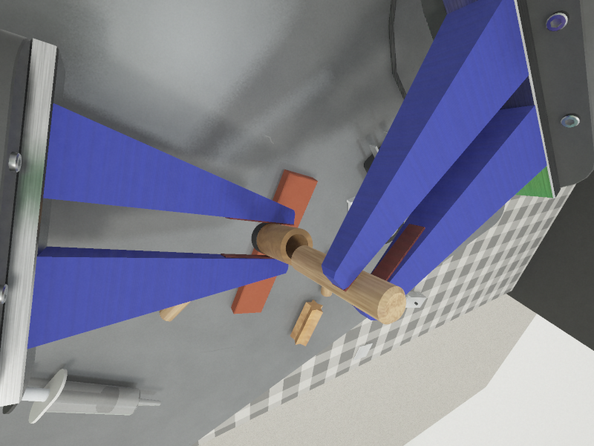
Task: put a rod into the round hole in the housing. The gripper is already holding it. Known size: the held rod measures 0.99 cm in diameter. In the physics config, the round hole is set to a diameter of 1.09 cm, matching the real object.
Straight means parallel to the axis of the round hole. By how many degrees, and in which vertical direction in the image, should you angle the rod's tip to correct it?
5° down
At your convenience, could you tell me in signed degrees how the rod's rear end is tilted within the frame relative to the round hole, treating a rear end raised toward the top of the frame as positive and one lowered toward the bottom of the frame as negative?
-5°
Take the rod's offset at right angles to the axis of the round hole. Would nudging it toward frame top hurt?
No
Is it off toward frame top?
No
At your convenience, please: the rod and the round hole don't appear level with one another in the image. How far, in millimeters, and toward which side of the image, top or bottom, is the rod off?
Toward the bottom, 3.3 mm
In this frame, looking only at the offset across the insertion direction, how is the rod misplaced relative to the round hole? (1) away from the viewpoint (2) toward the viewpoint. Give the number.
2
